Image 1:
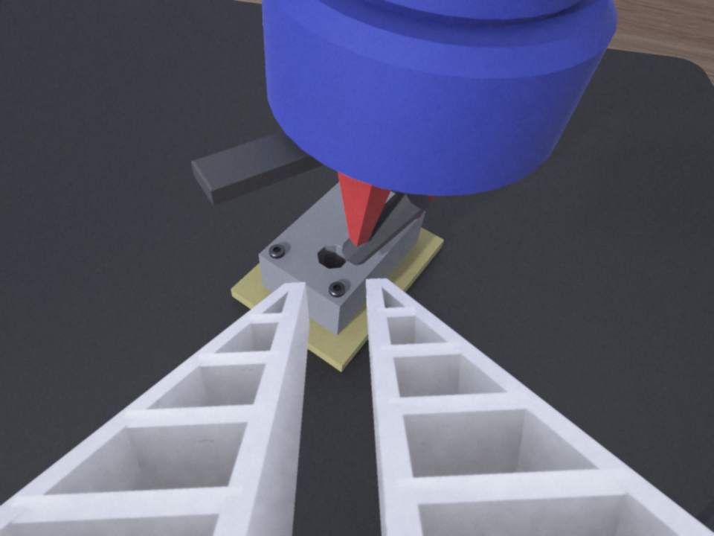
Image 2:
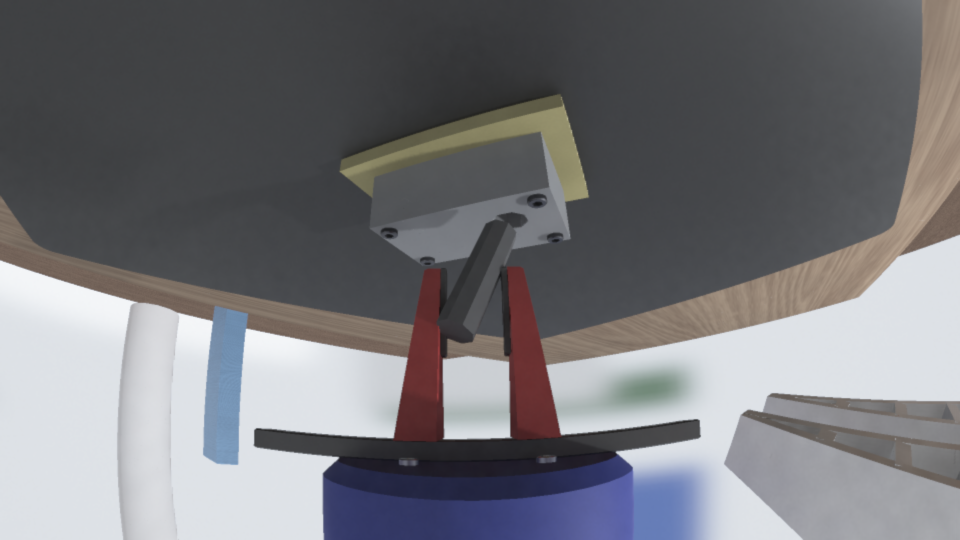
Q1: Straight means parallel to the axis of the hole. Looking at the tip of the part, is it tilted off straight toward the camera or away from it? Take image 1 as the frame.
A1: Away

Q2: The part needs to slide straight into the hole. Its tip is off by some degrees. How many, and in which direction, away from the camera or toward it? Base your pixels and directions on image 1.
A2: 1.6 degrees, away from the camera.

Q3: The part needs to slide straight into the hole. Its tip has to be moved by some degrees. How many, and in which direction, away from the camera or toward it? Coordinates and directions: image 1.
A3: 1.6 degrees, toward the camera.

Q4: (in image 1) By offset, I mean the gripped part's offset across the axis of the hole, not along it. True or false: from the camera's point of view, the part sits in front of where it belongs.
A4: True

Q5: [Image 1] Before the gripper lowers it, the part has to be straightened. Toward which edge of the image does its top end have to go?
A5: Left

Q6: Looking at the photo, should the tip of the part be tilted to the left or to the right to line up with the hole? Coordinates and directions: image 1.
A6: To the right.

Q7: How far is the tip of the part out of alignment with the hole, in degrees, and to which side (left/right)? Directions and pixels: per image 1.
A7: 28.7 degrees, left

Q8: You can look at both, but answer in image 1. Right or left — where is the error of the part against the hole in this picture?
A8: Right
